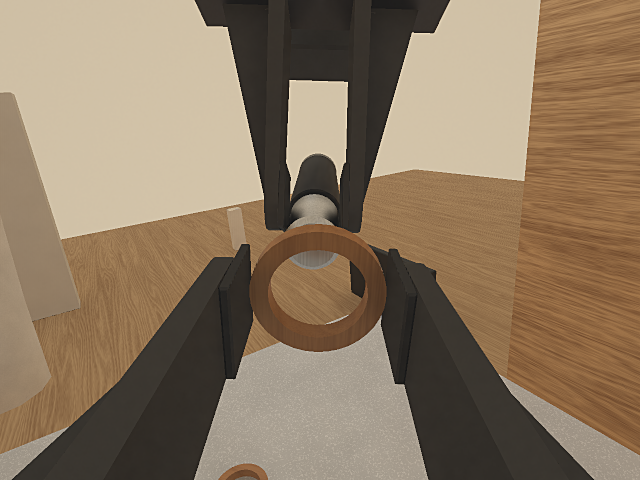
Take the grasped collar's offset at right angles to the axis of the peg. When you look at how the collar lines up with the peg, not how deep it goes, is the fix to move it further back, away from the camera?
Yes

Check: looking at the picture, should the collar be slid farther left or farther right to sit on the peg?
Farther left

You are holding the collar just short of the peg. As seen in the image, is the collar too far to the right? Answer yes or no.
Yes

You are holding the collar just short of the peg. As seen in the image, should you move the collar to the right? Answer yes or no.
No
